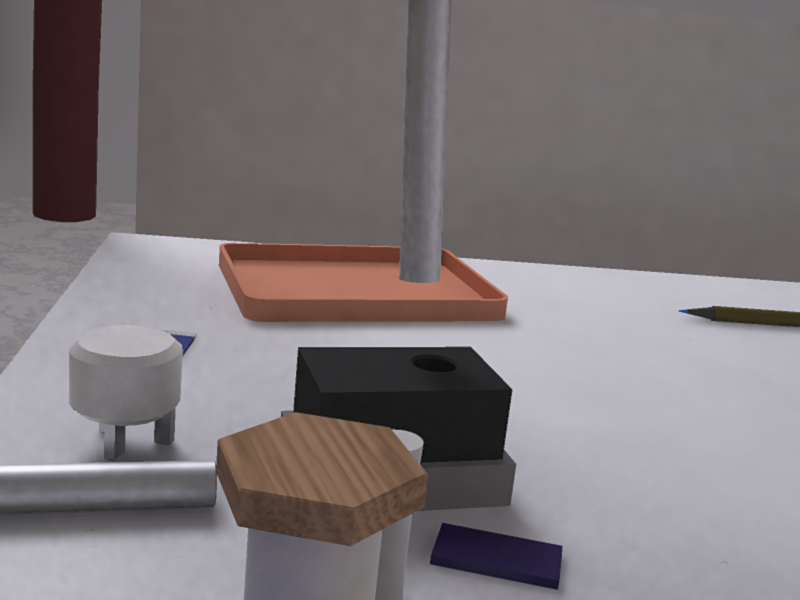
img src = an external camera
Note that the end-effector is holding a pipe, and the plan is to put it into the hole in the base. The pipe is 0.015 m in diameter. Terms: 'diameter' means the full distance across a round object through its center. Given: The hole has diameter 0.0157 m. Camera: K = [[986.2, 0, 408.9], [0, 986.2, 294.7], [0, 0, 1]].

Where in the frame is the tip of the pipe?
(419, 279)

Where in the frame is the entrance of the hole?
(434, 363)

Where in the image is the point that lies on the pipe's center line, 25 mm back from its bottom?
(422, 211)

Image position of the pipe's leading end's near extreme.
(418, 282)

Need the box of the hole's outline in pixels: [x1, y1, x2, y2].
[413, 355, 456, 371]

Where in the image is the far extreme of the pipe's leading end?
(420, 276)

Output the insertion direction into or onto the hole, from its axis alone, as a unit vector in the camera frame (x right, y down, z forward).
[-0.10, 0.95, 0.28]

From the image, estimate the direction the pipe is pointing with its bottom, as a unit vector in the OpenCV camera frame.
[-0.03, 0.98, 0.18]

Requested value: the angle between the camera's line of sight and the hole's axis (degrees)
70

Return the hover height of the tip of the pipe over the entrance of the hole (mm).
26.2

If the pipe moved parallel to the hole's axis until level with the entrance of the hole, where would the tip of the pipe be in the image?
(412, 346)

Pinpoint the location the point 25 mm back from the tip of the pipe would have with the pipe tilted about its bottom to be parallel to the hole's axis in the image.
(427, 212)

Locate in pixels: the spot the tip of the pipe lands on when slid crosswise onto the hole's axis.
(442, 293)

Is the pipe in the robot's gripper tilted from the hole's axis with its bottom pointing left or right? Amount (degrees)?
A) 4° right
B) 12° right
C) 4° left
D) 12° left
A

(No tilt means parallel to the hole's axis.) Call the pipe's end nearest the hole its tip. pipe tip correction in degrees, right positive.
-4

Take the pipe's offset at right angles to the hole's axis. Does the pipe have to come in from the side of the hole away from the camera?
Yes

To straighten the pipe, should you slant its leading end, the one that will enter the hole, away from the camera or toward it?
away

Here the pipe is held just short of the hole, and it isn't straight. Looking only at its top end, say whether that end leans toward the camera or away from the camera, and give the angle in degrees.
Away from the camera, 6°

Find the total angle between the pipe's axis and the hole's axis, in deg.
7
